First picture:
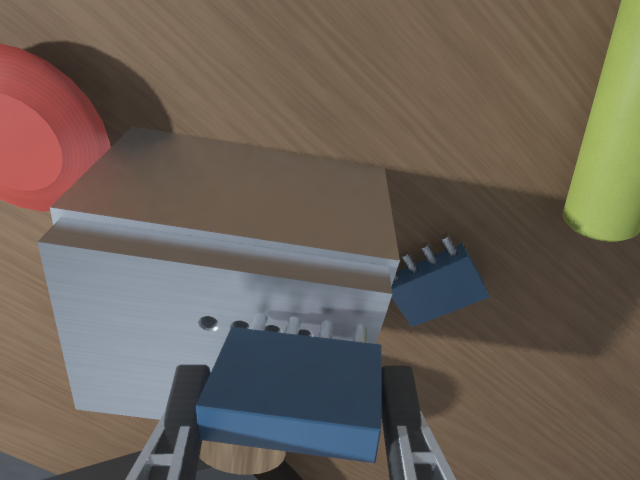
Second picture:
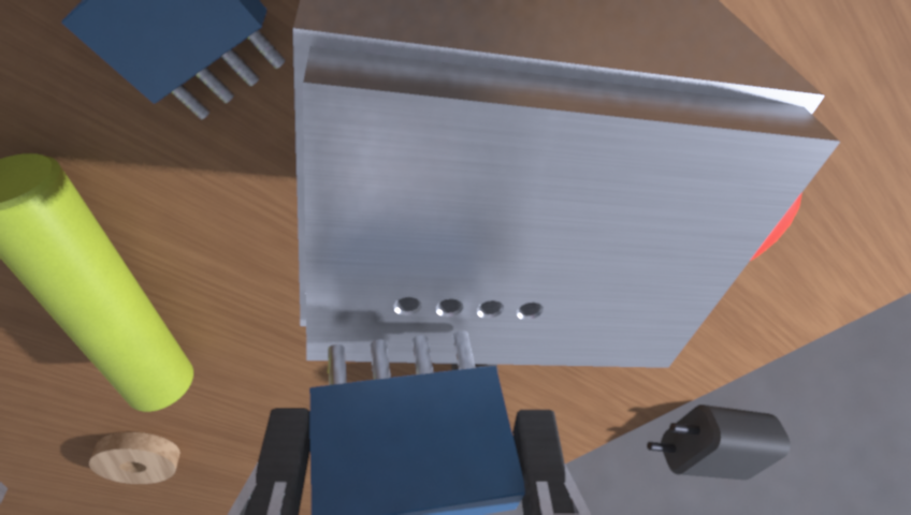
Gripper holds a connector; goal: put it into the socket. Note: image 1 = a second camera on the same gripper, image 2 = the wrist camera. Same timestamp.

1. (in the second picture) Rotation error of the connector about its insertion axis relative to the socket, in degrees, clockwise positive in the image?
-6

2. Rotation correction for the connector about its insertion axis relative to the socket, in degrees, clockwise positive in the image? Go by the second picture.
+6

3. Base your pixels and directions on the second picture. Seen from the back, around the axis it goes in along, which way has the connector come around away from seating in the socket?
Counterclockwise

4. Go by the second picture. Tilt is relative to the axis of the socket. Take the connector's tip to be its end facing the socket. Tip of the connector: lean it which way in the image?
Right

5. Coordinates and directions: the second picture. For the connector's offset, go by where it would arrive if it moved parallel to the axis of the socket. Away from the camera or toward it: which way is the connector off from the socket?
away

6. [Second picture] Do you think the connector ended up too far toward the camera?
No

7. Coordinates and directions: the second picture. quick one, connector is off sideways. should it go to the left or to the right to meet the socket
to the right

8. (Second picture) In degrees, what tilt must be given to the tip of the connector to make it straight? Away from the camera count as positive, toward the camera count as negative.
+7°

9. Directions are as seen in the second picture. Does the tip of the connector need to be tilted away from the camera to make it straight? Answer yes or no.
yes
